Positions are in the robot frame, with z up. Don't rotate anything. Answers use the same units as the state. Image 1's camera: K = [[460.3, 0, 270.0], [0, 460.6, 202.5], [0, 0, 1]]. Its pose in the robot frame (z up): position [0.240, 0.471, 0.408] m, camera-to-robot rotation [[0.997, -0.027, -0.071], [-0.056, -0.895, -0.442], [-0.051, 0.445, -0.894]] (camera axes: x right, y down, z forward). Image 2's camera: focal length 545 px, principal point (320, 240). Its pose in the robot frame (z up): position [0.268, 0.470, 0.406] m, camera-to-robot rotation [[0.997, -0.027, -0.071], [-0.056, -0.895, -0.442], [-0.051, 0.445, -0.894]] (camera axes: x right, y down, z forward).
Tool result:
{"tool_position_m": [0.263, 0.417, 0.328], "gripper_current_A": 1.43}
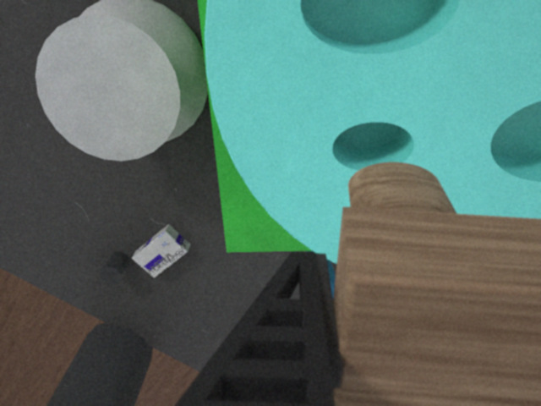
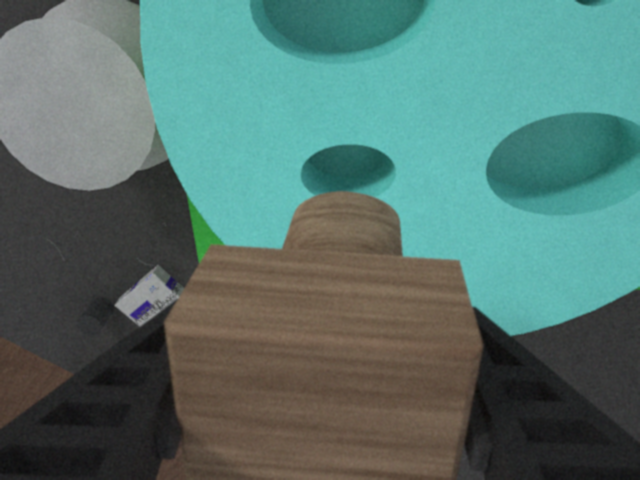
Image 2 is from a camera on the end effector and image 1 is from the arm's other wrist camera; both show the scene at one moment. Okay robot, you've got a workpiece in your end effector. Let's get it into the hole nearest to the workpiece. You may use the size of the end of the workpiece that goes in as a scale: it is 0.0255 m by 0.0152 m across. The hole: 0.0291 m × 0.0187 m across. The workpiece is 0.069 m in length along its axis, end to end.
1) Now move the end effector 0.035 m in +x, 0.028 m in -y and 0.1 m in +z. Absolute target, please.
[0.298, 0.389, 0.428]

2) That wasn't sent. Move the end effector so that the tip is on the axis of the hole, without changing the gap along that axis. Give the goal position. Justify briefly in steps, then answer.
Now at [0.263, 0.417, 0.328]
Move by [0.000, -0.002, 0.000]
x: 0.263 + 0.000 = 0.263
y: 0.417 - 0.002 = 0.415
z: 0.328 + 0.000 = 0.328
Final answer: [0.263, 0.415, 0.328]
